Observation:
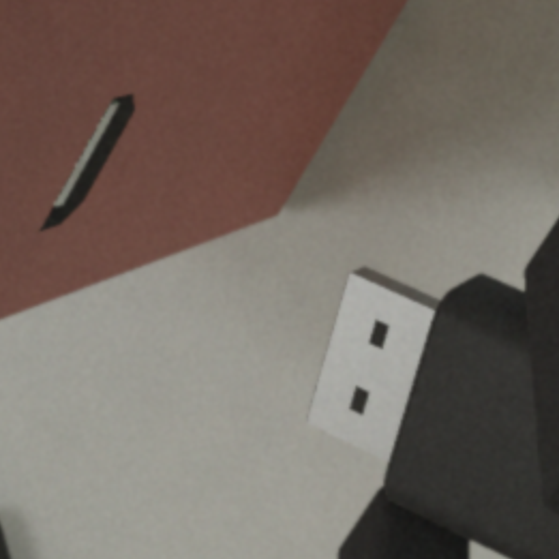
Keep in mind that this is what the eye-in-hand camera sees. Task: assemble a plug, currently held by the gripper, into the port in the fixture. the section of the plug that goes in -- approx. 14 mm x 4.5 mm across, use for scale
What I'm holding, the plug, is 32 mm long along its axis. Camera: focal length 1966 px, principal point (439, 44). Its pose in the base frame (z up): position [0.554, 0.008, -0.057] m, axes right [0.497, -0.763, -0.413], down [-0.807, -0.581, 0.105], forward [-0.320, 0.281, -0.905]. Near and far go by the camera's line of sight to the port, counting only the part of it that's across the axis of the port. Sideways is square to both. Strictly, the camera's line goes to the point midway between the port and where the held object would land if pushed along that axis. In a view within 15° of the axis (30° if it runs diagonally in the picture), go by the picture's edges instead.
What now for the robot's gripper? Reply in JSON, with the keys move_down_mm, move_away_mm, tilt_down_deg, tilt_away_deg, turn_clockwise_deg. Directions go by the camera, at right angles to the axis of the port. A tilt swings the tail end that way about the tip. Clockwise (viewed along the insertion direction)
{"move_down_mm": 1.6, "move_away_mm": -3.1, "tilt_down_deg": 14, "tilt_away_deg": 7, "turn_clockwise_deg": 0}
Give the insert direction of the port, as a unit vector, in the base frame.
[0.00, 1.00, 0.00]
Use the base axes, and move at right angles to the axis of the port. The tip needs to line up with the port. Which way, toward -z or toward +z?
+z
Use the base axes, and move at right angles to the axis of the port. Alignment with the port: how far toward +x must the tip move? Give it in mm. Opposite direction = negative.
0.0
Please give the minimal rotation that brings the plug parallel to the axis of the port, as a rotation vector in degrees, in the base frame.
[0, 0, -16]
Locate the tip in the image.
(337, 340)
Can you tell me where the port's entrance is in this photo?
(92, 161)
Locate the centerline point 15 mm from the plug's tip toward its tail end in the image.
(493, 412)
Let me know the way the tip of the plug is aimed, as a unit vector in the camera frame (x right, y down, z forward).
[-0.87, -0.34, 0.35]
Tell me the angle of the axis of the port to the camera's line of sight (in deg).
68.0°
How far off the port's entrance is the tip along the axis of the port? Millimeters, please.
26.4 mm
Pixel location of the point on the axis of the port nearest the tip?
(318, 350)
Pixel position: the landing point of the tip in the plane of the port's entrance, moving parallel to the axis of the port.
(114, 155)
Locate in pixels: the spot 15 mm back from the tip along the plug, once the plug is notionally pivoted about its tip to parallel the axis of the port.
(473, 453)
